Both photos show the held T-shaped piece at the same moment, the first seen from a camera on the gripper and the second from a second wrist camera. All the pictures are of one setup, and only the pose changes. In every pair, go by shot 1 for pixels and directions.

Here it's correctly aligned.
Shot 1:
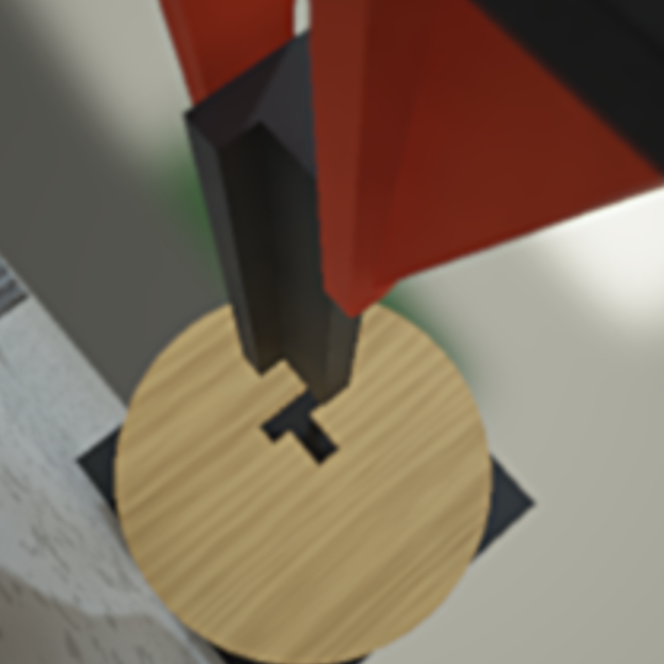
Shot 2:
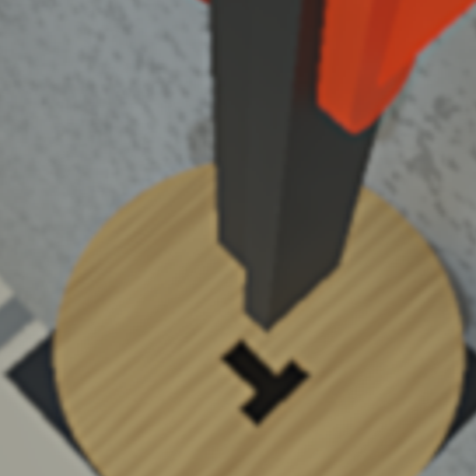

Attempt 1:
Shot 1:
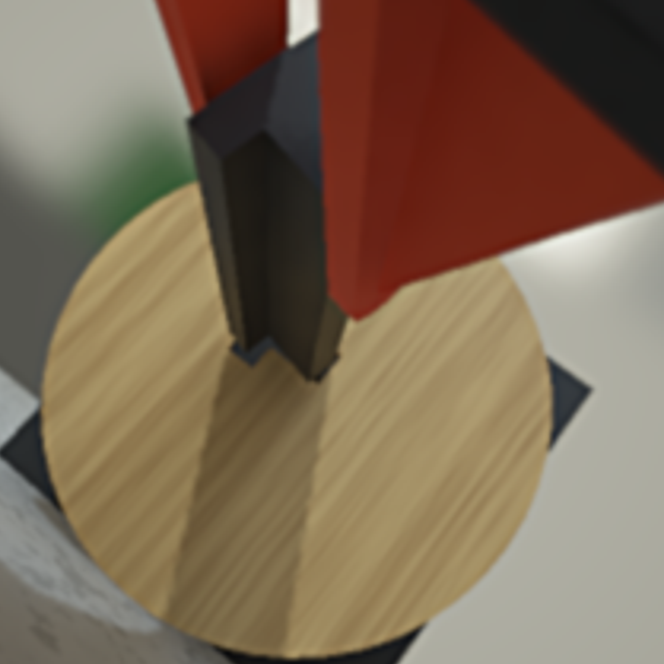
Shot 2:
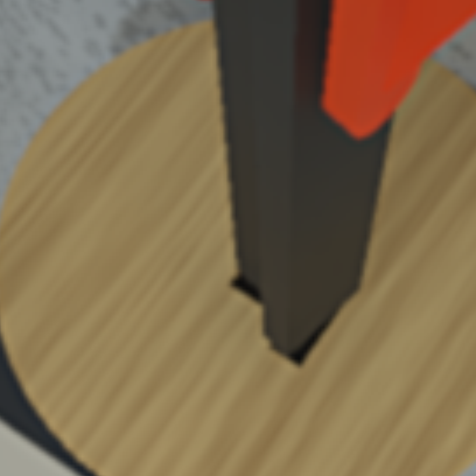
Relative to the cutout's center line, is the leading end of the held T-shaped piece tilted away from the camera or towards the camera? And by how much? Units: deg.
4° away

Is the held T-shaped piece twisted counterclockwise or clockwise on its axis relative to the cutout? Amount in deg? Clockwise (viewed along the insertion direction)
12° clockwise

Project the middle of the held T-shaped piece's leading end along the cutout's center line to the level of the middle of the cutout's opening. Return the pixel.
(292, 342)

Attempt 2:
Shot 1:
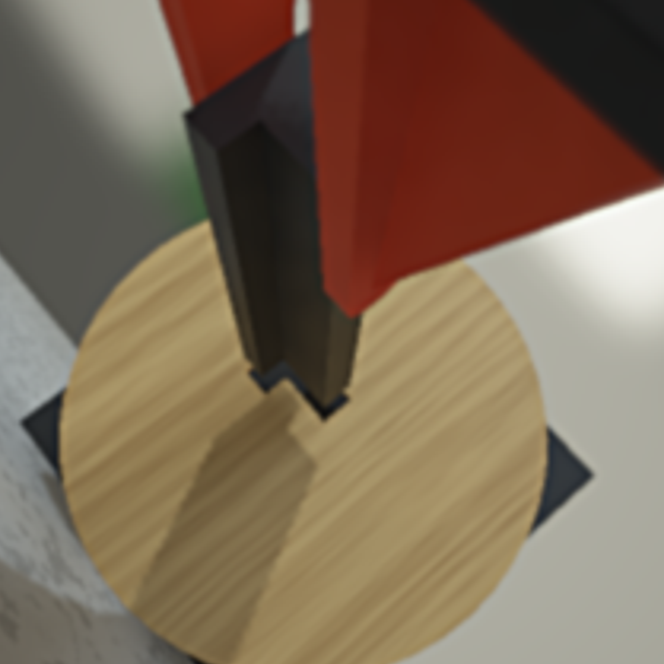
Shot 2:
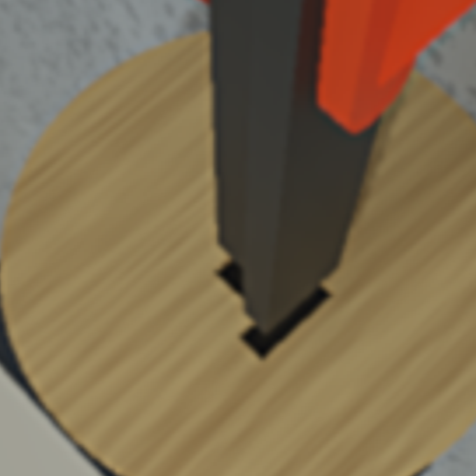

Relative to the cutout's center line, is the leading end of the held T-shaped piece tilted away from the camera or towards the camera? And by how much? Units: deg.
0°

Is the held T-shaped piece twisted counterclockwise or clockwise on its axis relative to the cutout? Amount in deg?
0°

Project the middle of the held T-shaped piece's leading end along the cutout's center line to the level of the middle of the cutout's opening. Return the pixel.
(307, 378)

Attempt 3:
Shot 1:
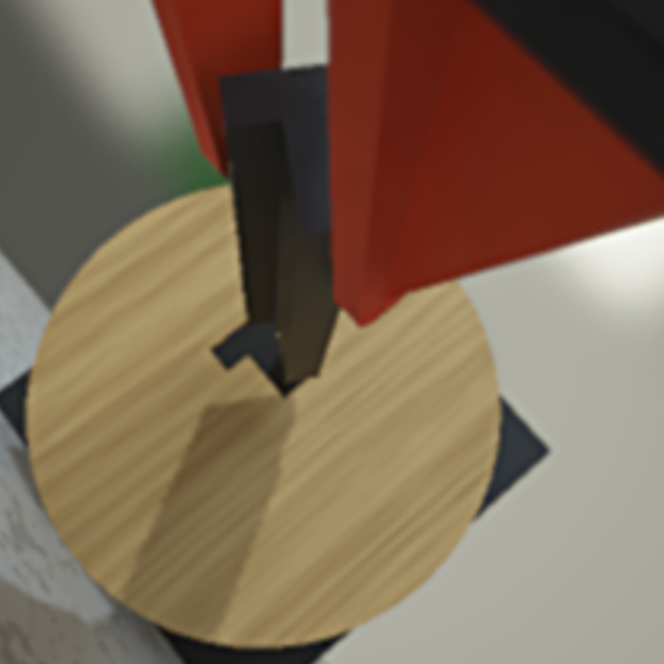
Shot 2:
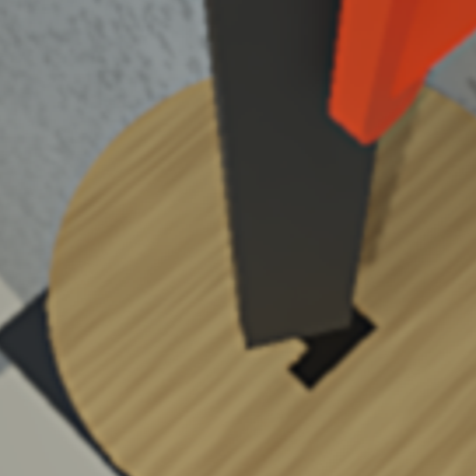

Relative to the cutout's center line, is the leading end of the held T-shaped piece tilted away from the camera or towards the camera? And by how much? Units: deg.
4° away

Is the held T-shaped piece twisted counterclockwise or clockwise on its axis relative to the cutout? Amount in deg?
30° clockwise

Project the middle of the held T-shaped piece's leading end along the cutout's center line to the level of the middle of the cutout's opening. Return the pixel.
(294, 356)

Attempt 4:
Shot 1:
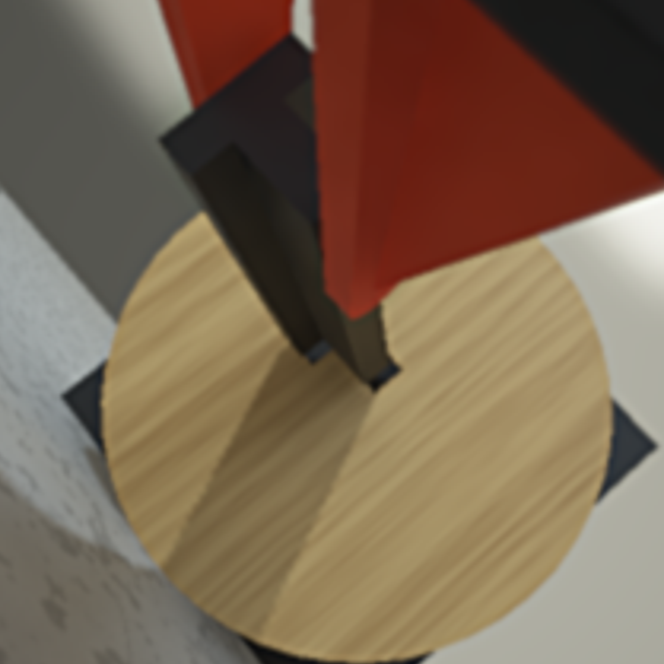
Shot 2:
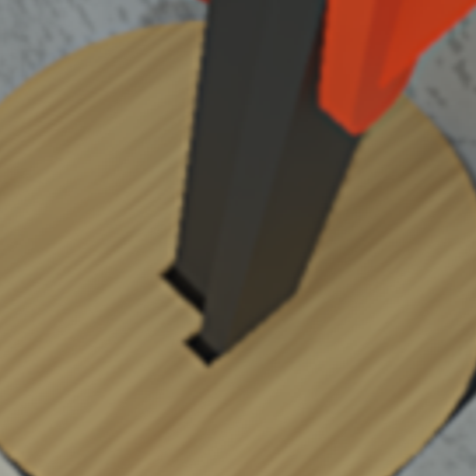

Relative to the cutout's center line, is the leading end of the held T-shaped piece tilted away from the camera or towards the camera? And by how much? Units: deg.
2° away

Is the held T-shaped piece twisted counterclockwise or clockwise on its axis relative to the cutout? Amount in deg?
0°

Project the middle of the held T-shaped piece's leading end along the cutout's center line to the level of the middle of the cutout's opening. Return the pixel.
(347, 345)

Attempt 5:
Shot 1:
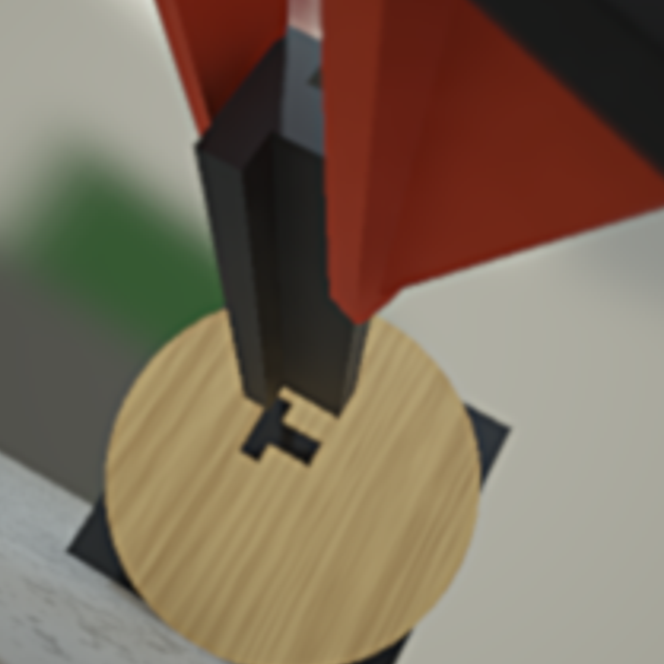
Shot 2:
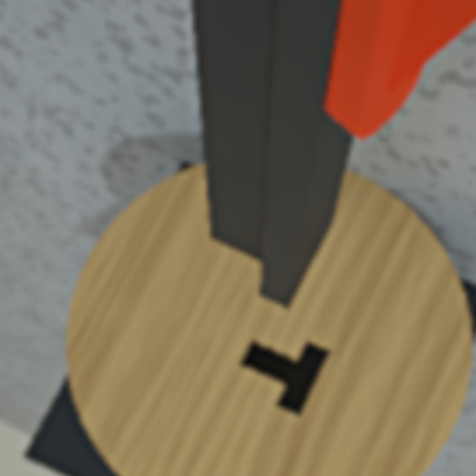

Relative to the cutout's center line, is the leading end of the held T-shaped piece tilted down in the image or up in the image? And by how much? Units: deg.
3° down

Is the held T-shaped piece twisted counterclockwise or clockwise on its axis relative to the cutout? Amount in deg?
1° clockwise

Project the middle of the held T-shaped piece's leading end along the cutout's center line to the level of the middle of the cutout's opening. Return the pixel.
(306, 448)
